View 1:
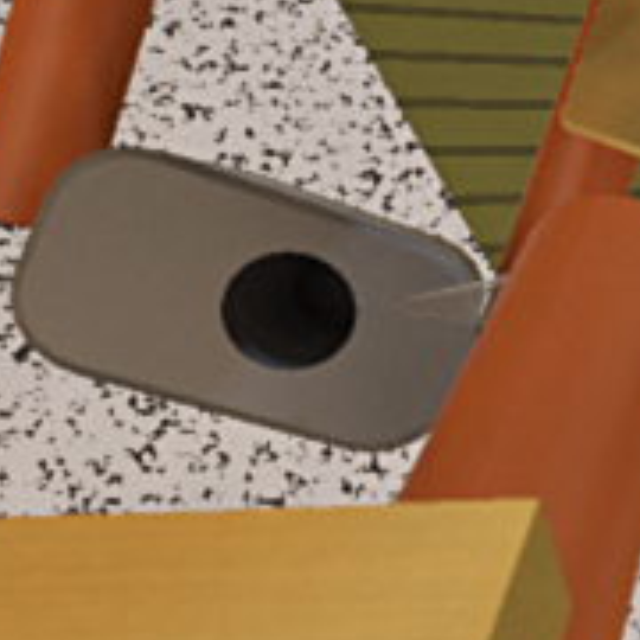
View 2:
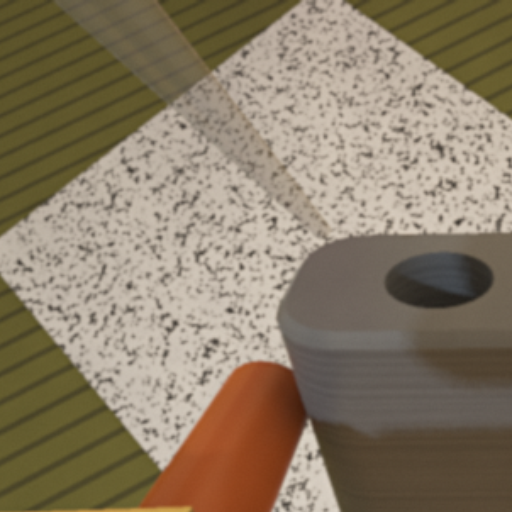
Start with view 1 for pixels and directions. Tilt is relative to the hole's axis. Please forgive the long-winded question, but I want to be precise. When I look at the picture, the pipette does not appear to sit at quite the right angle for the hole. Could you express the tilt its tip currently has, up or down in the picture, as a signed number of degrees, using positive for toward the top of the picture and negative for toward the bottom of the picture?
-4°

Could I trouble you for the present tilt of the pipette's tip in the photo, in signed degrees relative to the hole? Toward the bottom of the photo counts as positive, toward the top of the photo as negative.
+4°

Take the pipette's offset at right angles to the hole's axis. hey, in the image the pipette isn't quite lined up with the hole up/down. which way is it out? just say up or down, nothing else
up

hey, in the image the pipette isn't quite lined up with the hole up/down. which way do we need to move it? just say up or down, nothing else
down

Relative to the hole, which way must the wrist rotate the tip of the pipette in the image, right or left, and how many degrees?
Right, 29 degrees

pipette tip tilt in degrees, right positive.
-29

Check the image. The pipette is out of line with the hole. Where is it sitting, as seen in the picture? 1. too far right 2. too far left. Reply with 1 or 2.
1
